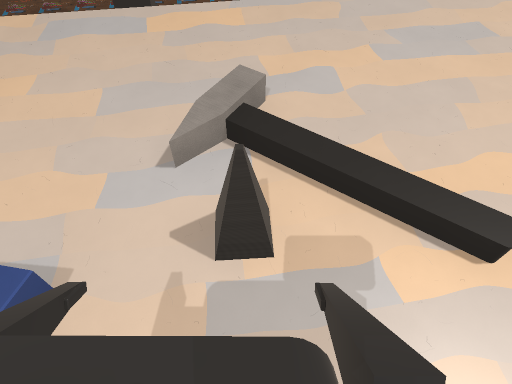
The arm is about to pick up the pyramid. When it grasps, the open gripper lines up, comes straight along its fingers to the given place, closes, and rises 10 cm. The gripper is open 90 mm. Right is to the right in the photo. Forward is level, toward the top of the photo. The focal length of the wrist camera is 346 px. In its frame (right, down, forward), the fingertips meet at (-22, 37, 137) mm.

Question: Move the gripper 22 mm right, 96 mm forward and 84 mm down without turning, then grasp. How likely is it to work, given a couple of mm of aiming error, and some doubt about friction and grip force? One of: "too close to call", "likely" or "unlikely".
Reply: likely

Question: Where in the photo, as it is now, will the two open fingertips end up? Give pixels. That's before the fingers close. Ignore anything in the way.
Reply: (196, 208) and (314, 209)

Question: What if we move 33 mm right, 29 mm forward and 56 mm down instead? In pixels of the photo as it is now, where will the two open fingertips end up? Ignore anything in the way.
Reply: (196, 276) and (352, 276)

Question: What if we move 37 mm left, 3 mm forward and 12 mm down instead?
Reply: (11, 289) and (222, 290)

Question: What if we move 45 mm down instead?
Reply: (120, 321) and (301, 322)
